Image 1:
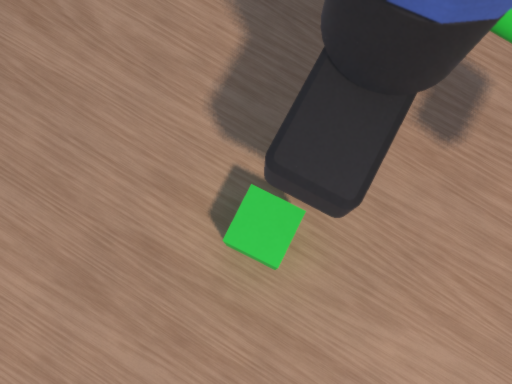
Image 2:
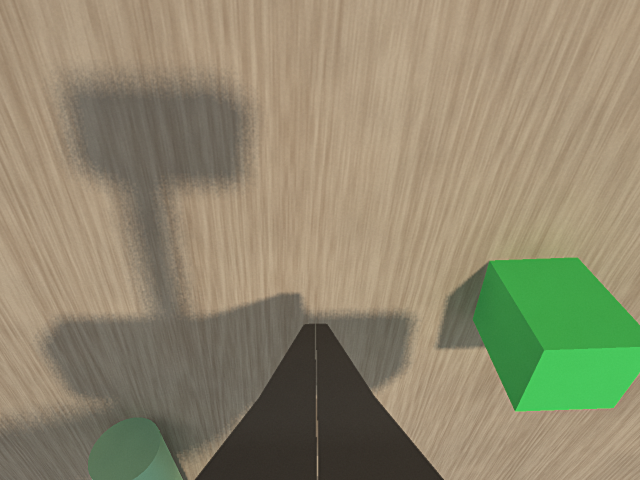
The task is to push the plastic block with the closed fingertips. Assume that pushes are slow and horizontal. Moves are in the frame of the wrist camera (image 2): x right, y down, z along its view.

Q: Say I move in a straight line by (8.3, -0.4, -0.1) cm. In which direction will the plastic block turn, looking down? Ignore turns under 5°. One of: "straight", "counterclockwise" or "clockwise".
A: clockwise

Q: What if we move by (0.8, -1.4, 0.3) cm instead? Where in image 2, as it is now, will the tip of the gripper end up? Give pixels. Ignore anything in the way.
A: (339, 284)
